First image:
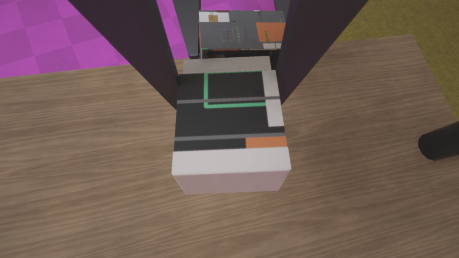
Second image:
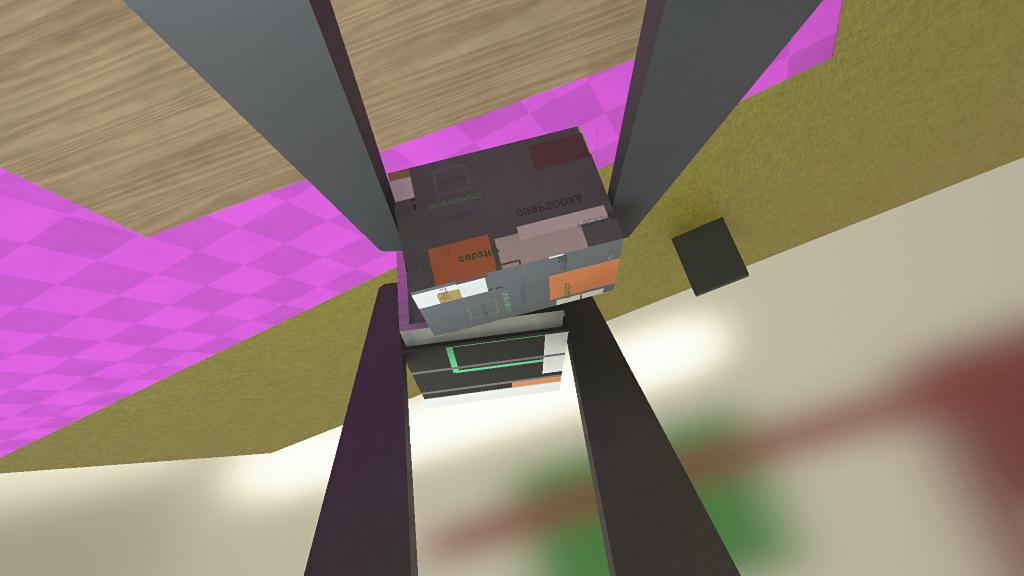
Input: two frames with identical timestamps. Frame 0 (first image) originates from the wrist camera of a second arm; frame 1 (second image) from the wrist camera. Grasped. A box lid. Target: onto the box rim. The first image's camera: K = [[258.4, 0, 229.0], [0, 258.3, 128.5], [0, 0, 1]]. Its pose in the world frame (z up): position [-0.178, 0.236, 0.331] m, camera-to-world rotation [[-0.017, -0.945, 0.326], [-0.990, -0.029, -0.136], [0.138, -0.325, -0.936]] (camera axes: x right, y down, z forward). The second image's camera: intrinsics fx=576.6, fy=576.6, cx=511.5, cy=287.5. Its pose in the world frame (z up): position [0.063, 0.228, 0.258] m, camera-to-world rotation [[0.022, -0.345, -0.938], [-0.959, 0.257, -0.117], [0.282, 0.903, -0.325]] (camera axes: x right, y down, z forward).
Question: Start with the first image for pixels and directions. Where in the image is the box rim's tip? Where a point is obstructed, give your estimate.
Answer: (227, 75)
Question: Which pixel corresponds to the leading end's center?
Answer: (243, 68)
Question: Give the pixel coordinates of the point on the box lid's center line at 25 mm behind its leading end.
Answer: (238, 37)
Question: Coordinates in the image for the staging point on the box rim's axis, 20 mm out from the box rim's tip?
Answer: (226, 51)
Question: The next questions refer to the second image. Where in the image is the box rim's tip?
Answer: (476, 274)
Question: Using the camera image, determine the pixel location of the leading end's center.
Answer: (509, 260)
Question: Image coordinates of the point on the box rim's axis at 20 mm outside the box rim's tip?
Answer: (471, 236)
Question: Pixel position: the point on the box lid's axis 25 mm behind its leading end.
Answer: (501, 214)
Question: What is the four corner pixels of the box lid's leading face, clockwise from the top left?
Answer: (413, 232), (576, 190), (613, 290), (435, 337)
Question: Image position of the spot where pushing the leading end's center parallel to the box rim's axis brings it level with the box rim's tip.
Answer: (510, 269)
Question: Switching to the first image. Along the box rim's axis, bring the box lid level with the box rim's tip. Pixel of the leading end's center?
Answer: (243, 75)
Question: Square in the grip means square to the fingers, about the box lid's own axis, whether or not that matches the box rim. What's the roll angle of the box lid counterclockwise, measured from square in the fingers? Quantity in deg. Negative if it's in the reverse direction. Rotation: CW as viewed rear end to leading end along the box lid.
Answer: +11
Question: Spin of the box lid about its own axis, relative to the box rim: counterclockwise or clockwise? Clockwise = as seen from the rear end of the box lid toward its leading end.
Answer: Counterclockwise
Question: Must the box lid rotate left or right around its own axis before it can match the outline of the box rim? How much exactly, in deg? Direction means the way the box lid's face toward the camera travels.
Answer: Left, 6 degrees
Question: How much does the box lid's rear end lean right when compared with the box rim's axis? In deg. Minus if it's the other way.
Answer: -3
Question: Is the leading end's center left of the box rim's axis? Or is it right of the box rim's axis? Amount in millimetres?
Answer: Right, 10.0 mm
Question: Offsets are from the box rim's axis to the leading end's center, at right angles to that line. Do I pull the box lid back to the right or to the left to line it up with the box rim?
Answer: left
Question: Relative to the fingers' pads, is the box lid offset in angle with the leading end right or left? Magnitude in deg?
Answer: Right, 3 degrees
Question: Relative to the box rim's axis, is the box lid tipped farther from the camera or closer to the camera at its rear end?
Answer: Closer
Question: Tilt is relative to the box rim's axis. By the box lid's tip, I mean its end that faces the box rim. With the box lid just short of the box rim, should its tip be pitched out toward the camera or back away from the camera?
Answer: Out toward the camera
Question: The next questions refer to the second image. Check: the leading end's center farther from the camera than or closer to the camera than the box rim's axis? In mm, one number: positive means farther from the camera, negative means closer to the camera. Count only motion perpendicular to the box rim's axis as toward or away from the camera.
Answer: +0.4
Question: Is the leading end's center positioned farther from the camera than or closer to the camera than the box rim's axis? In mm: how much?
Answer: Farther, 0.4 mm
